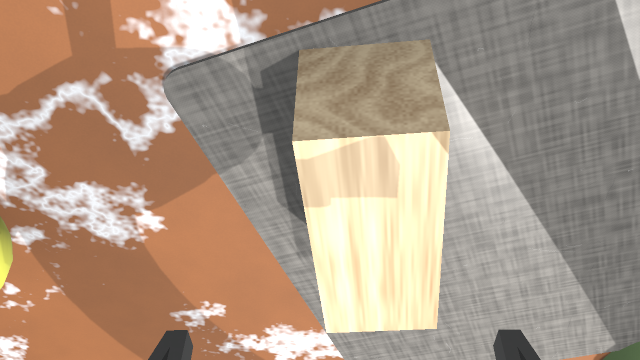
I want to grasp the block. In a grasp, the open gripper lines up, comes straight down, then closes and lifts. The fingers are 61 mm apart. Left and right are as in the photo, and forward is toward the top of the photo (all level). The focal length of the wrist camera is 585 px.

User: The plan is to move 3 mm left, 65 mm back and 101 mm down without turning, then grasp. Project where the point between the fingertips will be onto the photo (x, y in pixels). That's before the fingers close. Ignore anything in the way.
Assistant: [328, 198]

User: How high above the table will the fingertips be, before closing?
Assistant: 24 mm

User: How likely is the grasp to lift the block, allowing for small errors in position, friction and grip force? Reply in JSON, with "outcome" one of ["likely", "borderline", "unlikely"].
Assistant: {"outcome": "unlikely"}
